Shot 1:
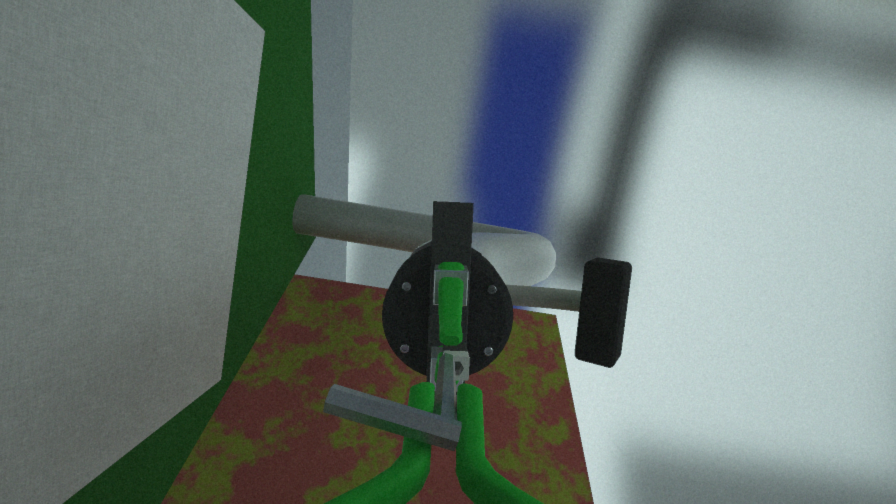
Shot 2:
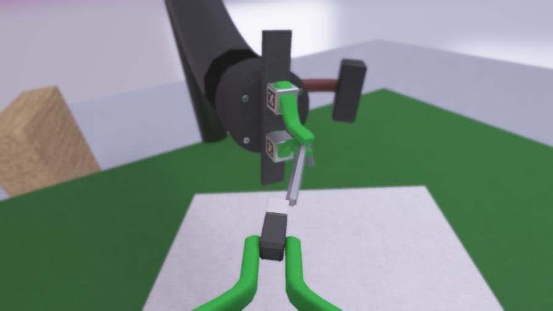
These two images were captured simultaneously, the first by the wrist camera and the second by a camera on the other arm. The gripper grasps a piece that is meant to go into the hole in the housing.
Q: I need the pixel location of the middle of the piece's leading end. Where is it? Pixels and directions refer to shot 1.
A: (447, 360)

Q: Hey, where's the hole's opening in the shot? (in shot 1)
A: (456, 368)

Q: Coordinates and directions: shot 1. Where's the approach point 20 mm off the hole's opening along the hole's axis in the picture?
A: (458, 386)

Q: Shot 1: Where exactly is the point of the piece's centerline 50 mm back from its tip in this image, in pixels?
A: (445, 402)

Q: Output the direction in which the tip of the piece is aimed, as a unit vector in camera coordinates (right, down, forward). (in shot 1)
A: [0.00, 0.06, 1.00]

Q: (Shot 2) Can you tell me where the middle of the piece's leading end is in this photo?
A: (290, 202)

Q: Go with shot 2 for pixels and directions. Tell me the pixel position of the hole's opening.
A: (278, 207)

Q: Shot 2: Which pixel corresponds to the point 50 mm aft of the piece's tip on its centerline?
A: (302, 149)

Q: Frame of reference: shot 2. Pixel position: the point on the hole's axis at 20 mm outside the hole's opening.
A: (282, 179)

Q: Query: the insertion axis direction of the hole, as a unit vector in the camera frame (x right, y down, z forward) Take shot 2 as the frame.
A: [-0.11, 0.53, -0.84]

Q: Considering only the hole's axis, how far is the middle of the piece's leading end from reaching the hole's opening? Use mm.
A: 7.8 mm

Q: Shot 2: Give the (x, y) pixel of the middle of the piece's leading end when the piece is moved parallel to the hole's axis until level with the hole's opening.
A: (289, 214)

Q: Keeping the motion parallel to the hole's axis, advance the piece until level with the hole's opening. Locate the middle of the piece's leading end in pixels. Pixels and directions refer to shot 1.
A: (446, 354)

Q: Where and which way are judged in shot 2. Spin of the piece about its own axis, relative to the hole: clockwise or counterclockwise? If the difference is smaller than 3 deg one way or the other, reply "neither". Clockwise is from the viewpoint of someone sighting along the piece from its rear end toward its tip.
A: Clockwise

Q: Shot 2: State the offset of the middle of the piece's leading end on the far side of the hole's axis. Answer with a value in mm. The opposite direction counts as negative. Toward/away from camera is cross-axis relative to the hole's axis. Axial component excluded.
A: 3.5

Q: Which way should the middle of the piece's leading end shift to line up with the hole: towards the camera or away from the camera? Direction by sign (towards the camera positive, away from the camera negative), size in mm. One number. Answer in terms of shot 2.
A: 3.5

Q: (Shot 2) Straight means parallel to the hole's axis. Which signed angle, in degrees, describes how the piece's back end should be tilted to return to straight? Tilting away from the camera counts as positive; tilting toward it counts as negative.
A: -2°

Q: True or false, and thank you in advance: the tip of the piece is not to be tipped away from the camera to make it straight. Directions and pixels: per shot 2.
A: False

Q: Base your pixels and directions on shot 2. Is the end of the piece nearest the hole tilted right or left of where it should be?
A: left

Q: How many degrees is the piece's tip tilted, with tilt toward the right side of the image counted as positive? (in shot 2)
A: -4°
